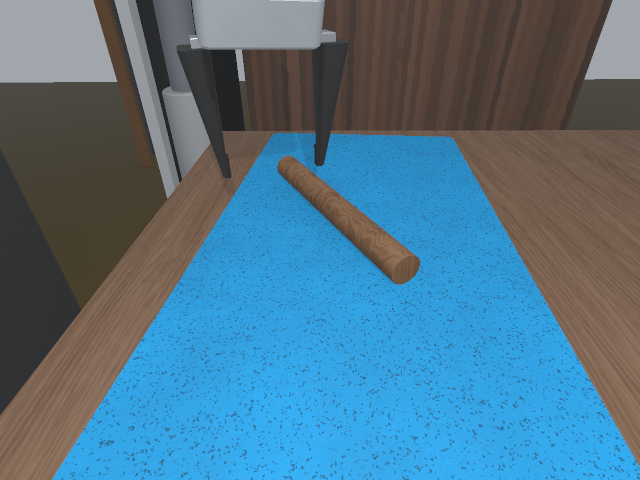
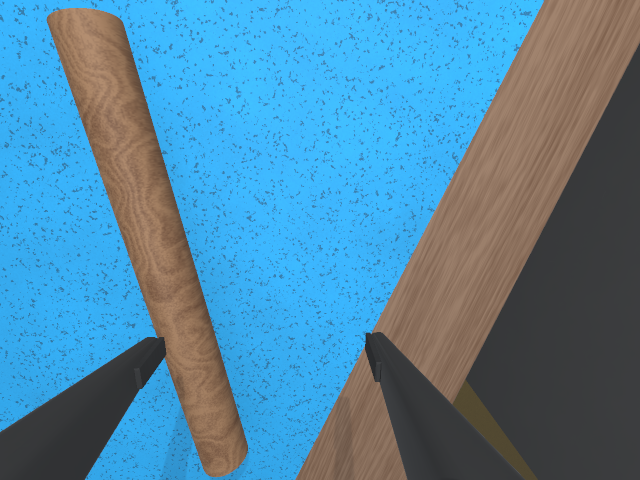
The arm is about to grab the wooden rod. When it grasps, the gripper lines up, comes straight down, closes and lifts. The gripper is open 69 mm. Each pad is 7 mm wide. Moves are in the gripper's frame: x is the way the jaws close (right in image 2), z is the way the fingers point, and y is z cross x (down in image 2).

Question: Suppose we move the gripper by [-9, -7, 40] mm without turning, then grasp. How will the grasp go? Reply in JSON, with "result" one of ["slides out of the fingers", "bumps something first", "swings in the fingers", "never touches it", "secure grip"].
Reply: {"result": "bumps something first"}

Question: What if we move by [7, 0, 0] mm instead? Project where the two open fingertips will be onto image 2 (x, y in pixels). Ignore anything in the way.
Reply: [186, 344] and [384, 340]

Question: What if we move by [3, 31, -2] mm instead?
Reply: [182, 423] and [370, 417]

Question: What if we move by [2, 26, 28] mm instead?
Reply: [203, 360] and [355, 356]
